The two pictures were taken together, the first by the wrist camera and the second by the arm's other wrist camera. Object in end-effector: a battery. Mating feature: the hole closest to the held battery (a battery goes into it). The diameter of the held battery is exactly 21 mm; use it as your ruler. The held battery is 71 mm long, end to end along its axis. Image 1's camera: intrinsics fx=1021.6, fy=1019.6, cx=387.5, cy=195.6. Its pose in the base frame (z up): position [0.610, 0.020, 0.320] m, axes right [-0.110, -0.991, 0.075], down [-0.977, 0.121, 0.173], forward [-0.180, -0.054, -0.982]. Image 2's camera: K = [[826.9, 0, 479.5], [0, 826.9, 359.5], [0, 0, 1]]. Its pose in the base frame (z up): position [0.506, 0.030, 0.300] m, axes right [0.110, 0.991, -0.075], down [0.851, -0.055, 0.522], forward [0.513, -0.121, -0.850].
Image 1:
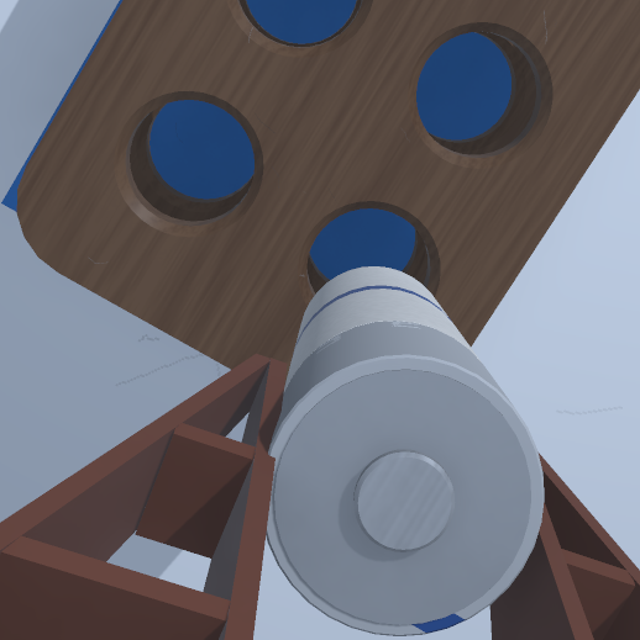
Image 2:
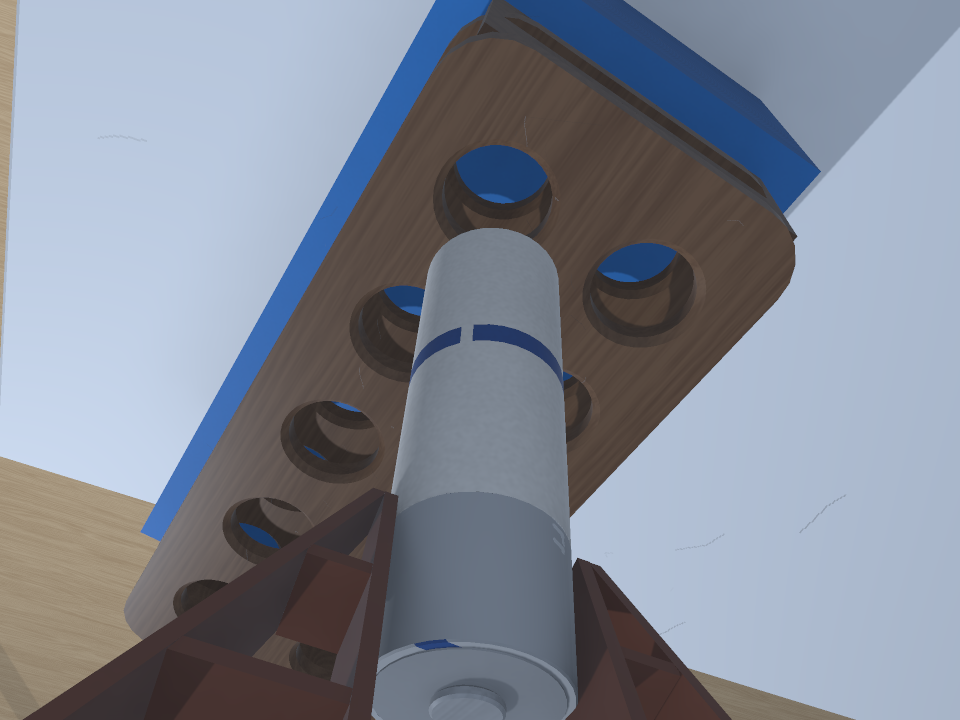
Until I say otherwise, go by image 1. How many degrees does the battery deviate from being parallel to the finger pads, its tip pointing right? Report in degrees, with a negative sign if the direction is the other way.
5
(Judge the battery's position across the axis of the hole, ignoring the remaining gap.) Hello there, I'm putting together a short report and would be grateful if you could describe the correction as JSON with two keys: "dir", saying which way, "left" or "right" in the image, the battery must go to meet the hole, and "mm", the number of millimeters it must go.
{"dir": "right", "mm": 2}
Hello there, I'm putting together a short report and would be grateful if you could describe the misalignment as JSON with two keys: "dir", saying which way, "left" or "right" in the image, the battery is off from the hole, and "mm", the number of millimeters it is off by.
{"dir": "left", "mm": 2}
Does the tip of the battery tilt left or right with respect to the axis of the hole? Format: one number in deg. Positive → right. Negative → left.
2
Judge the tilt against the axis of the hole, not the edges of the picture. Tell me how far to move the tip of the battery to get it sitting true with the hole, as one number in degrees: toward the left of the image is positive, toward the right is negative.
2°
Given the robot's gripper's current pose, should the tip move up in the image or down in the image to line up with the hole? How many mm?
Up, 1 mm
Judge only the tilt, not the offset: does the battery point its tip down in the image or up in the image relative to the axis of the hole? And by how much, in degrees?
Down, 9°
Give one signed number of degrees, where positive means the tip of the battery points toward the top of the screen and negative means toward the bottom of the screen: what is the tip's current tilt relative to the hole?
-9
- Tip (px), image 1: (373, 339)
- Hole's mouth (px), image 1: (369, 271)
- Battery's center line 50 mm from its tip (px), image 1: (390, 428)
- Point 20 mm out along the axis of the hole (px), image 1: (376, 302)
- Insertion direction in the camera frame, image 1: [-0.07, -0.17, 0.98]
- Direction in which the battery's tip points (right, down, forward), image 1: [-0.05, -0.03, 1.00]
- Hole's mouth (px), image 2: (496, 202)
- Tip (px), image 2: (492, 283)
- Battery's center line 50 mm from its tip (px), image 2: (477, 534)
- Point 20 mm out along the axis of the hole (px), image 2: (490, 242)
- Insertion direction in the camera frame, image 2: [0.07, -0.52, 0.85]
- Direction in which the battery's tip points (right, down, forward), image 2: [0.05, -0.64, 0.76]
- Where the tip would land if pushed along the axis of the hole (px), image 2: (504, 200)
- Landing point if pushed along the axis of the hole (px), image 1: (360, 274)
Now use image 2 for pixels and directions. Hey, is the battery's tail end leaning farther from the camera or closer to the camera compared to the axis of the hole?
Farther
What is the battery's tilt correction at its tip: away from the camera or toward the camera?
The tip needs 8° away from the camera.
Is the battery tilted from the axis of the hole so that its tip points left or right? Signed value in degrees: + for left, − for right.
3
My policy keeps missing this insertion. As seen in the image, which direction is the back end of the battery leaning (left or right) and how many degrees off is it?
Right, 3 degrees
